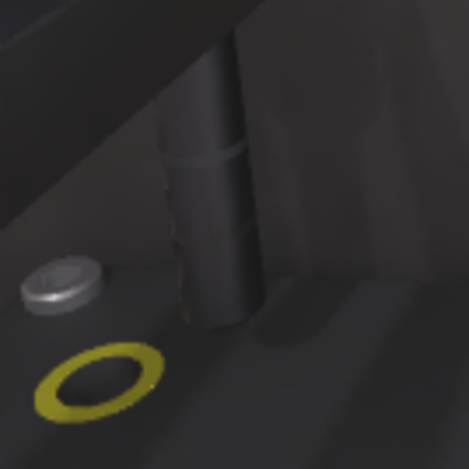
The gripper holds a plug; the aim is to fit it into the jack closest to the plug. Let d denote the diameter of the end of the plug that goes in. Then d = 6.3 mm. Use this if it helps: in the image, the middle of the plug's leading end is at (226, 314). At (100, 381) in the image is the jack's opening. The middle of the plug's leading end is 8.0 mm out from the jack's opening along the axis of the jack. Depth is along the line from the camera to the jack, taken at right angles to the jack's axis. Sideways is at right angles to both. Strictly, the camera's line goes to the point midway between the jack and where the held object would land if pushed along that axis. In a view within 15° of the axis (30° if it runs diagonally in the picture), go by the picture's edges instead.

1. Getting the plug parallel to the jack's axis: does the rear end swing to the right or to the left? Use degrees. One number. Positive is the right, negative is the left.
-3
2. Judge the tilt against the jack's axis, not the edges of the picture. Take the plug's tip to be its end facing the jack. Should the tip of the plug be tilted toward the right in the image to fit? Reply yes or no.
yes
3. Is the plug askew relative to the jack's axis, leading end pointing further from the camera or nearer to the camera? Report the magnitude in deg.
3° nearer
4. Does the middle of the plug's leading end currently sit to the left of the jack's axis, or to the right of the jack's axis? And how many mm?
10.1 mm right
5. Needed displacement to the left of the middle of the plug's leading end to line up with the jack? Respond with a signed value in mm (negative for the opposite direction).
+10.1
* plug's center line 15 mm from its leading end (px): (207, 163)
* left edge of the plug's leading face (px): (197, 322)
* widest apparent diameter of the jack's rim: 91 px
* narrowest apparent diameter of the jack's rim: 45 px
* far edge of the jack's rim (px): (96, 359)
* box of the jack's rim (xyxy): [56, 355, 142, 408]
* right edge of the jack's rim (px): (142, 367)
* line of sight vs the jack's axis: 53°
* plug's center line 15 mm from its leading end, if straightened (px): (199, 170)
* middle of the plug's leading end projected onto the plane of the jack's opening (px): (240, 386)
